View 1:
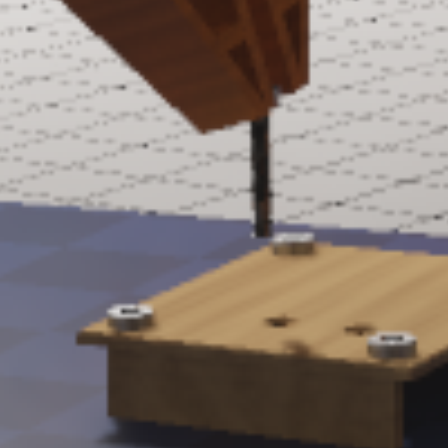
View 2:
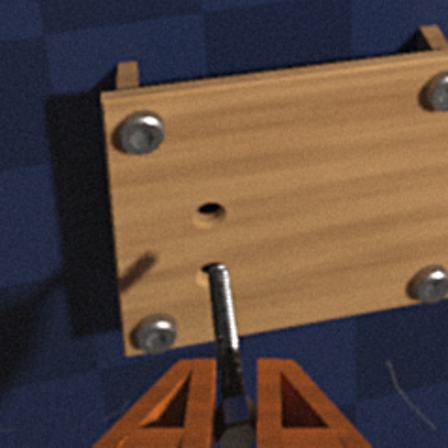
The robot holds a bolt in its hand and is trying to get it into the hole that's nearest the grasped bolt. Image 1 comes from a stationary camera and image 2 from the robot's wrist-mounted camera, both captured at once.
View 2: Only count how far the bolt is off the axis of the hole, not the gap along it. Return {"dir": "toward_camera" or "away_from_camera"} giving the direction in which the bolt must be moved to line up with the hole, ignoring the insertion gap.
{"dir": "away_from_camera"}
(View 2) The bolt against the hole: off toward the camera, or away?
toward the camera
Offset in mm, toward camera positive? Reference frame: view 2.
2.7 mm
